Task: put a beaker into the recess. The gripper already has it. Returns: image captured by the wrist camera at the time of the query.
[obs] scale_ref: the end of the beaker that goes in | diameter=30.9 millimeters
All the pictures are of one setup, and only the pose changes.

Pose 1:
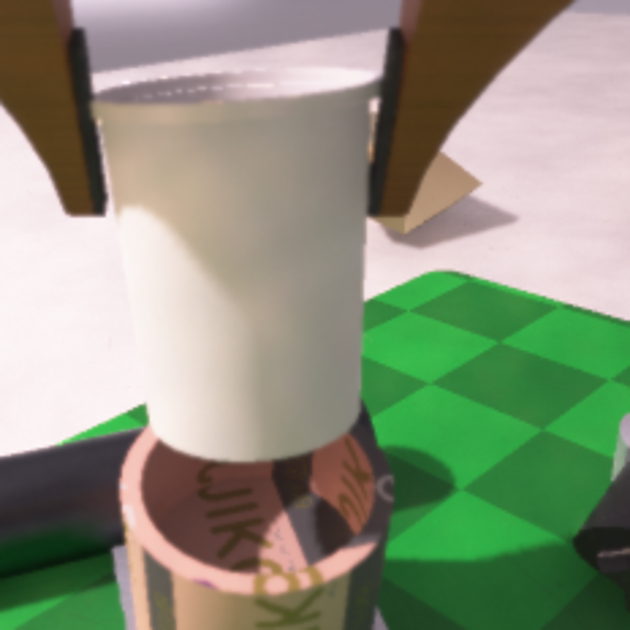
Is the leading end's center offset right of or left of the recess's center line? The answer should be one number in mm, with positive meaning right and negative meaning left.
-1

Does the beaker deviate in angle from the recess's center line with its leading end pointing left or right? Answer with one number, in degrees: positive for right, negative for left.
4

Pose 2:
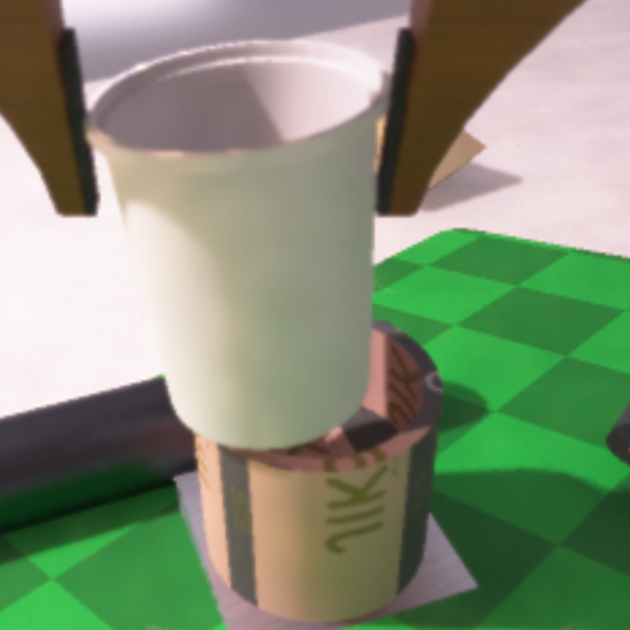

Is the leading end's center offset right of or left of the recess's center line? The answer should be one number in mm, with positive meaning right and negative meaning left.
-7

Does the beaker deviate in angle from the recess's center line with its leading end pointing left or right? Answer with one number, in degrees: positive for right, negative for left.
4

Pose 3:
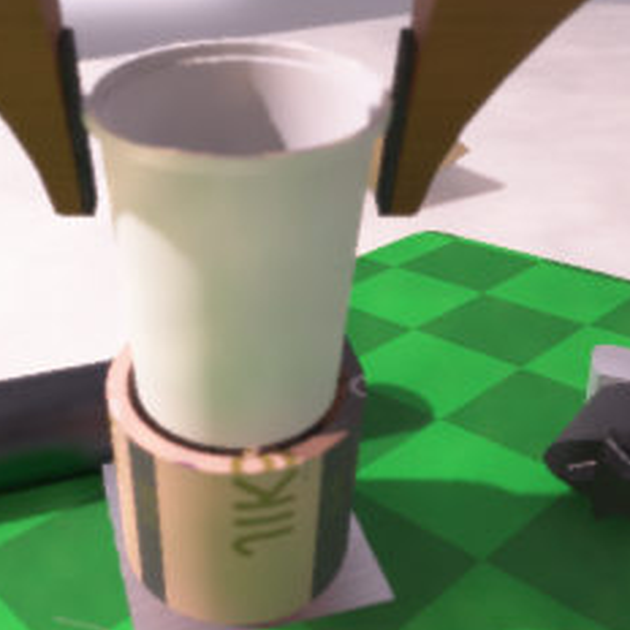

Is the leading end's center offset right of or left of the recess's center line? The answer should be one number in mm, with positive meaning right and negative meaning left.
0

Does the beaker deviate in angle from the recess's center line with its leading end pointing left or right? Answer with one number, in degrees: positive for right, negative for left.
0

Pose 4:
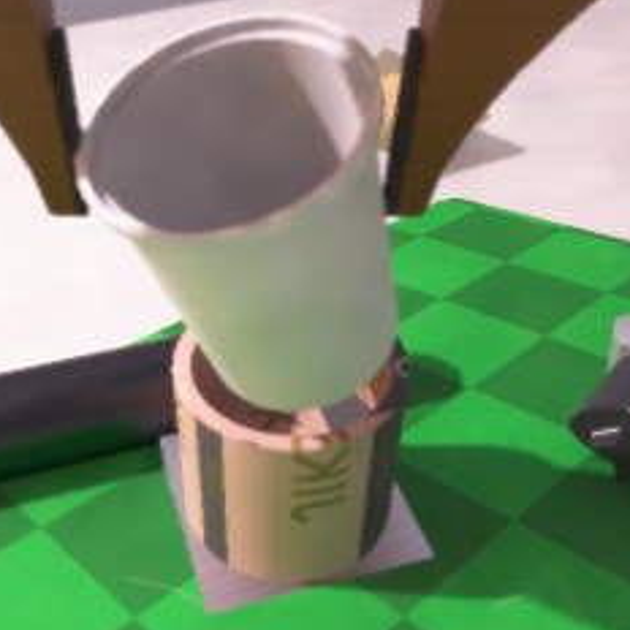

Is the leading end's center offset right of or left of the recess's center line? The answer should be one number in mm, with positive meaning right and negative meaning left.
2

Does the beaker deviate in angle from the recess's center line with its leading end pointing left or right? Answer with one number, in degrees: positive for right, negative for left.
13

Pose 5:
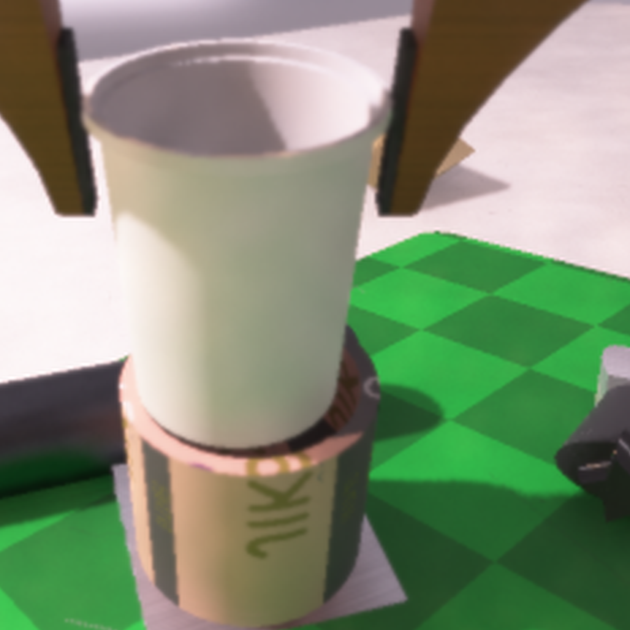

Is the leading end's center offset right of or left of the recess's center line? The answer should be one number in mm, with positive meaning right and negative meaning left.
-2

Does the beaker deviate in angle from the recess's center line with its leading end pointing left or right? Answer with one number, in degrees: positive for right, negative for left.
0

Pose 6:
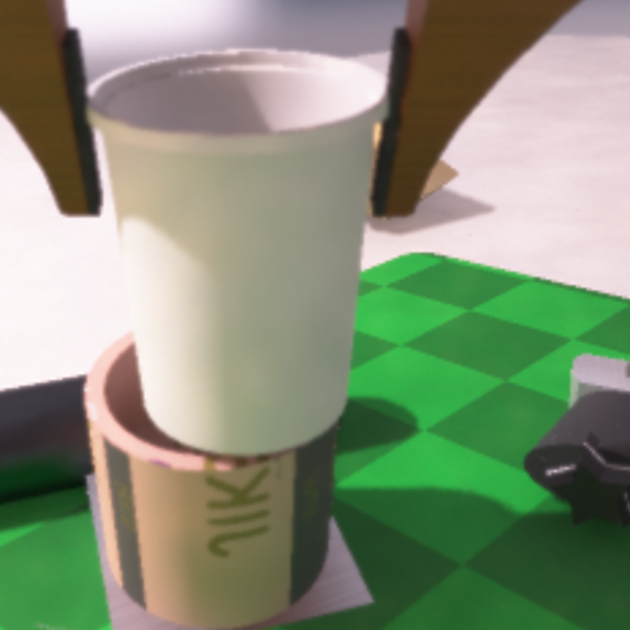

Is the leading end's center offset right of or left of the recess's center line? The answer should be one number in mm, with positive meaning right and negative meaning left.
5

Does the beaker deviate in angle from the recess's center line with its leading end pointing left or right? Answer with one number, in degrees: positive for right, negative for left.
1

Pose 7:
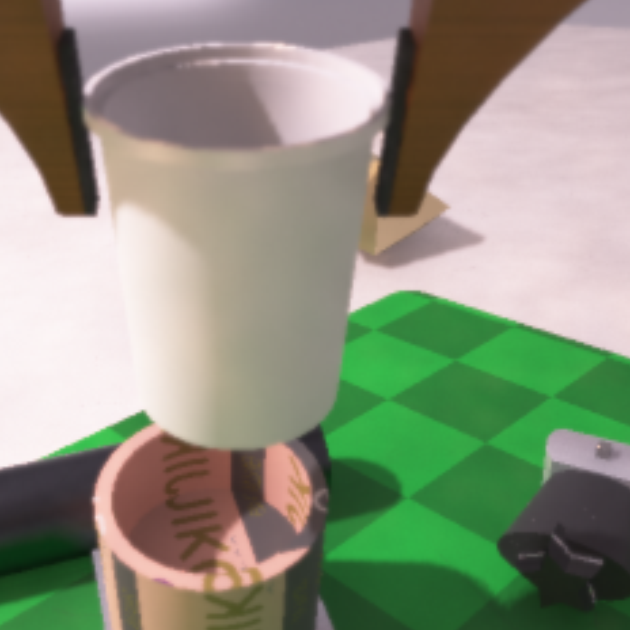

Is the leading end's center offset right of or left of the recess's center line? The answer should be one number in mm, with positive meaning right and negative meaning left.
5

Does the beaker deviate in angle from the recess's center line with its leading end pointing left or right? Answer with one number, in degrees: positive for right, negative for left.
0

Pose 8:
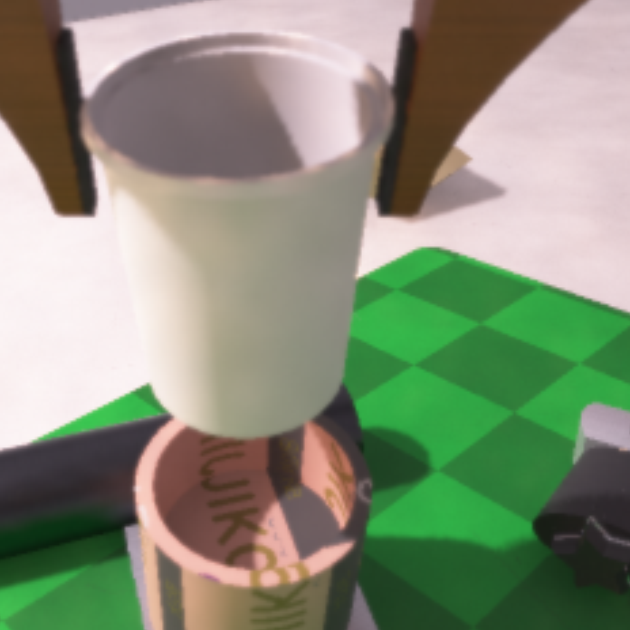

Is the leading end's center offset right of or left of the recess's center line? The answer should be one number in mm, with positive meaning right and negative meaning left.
-2

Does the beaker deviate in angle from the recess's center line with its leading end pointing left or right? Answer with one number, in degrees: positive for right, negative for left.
2
